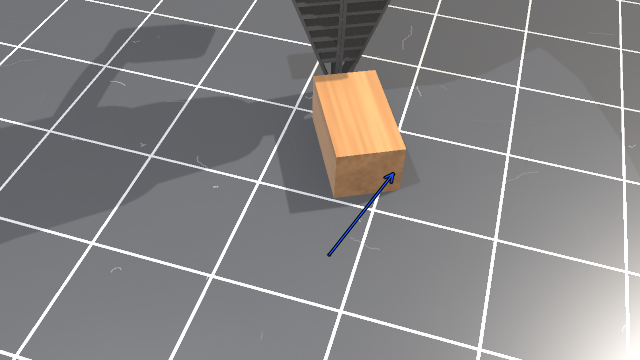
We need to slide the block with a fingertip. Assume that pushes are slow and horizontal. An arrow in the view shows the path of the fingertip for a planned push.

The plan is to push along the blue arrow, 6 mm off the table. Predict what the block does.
It slides, and turns counterclockwise by about 10° (seen from above).
